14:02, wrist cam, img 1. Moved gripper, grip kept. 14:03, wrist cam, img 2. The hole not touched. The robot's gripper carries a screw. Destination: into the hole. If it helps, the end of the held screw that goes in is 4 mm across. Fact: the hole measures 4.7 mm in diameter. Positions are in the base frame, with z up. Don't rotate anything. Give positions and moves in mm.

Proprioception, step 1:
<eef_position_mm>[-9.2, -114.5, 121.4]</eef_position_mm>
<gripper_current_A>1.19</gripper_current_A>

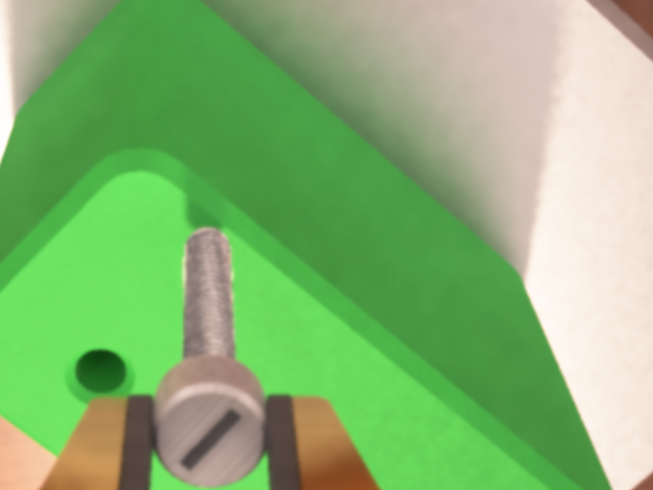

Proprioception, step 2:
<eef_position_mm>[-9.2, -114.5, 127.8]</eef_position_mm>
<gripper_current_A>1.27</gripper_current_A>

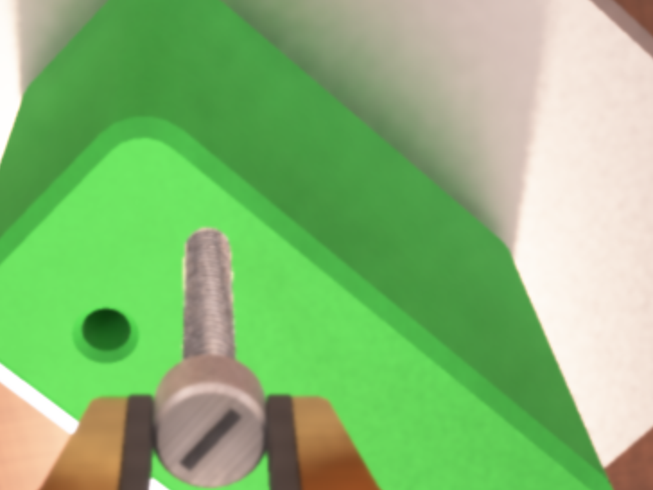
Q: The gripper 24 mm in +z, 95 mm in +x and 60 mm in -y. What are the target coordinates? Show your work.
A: Now at [-9.2, -114.5, 127.8]
Move by [95.0, -60.0, 24.0]
x: -9.2 + 95.0 = 85.8
y: -114.5 - 60.0 = -174.5
z: 127.8 + 24.0 = 151.8
=> [85.8, -174.5, 151.8]
